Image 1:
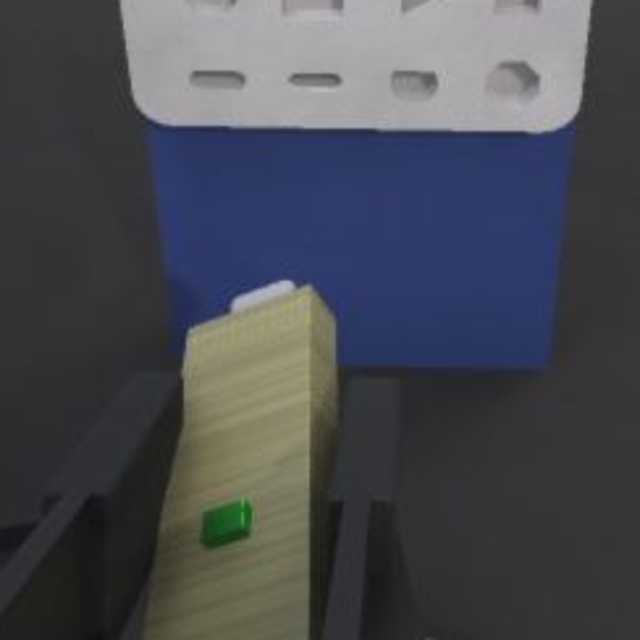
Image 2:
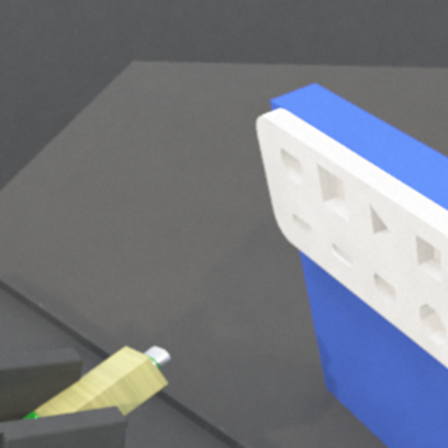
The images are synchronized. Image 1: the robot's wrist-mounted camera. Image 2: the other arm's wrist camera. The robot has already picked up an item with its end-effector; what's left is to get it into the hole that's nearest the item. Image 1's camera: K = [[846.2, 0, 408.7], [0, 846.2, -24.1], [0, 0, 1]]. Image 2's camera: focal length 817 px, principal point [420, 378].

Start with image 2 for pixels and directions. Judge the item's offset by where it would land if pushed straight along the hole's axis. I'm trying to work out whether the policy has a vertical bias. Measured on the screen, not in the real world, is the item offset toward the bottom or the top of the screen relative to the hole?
Bottom
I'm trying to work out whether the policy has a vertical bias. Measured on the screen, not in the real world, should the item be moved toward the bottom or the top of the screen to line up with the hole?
Top
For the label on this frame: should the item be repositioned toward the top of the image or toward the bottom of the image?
Top
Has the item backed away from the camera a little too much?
Yes
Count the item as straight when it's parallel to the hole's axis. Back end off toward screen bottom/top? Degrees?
Toward screen bottom, 10°
